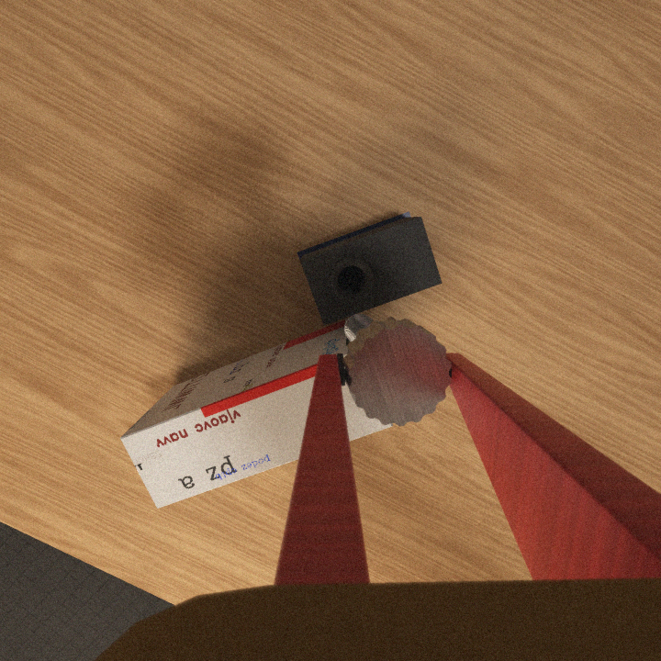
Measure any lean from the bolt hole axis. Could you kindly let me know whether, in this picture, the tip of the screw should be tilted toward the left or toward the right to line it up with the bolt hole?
The tip should be tilted toward the right.

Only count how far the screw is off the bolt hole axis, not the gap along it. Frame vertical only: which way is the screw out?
Toward the bottom

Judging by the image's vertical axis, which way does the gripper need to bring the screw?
Up

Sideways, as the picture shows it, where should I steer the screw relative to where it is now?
Further left

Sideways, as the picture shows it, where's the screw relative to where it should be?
Too far right
